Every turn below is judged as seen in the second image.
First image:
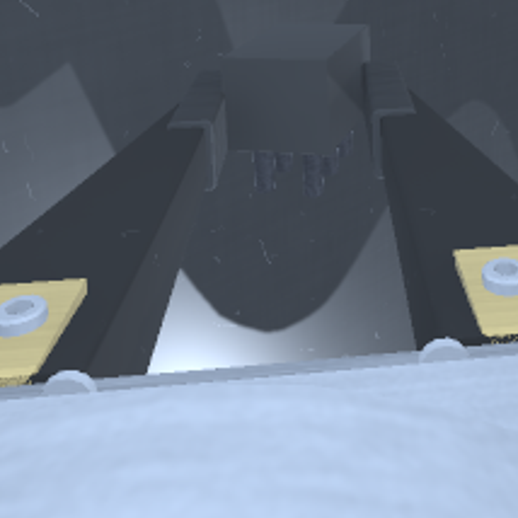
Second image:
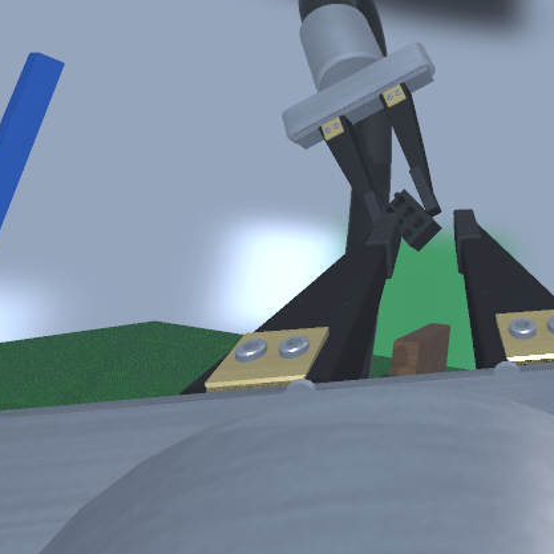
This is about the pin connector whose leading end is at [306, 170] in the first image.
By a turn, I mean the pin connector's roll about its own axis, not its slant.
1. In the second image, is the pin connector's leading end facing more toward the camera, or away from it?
toward
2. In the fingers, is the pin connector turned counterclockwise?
yes
